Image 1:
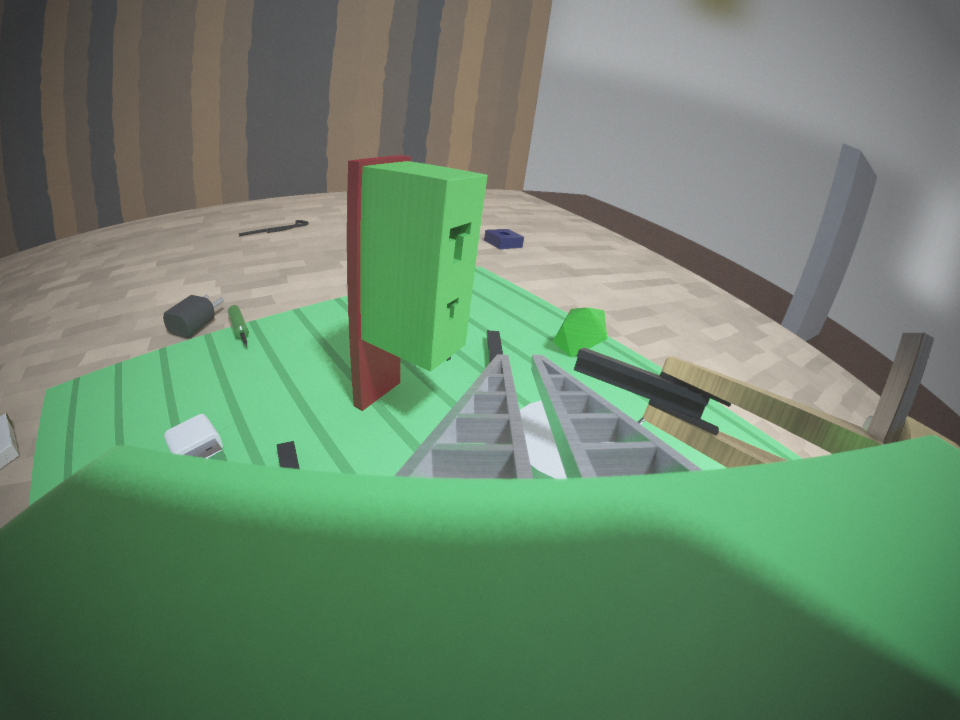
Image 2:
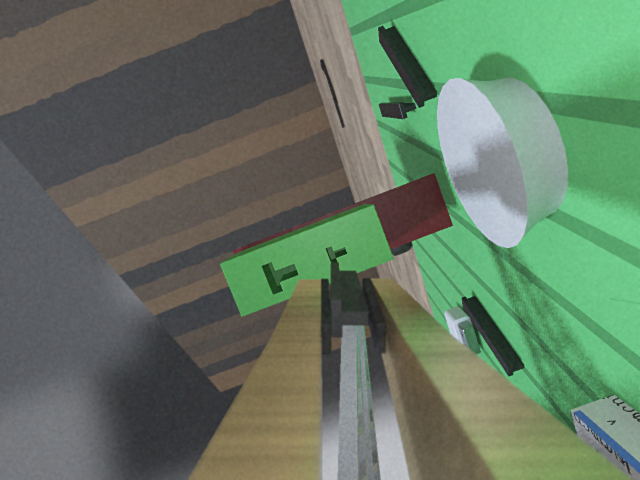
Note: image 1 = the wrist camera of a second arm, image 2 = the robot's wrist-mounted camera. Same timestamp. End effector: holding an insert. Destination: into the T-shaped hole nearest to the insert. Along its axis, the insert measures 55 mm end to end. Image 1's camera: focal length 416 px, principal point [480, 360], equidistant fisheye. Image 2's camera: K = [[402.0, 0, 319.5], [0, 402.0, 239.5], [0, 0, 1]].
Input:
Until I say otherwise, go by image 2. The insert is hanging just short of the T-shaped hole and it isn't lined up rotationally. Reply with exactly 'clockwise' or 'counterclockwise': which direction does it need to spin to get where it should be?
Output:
counterclockwise
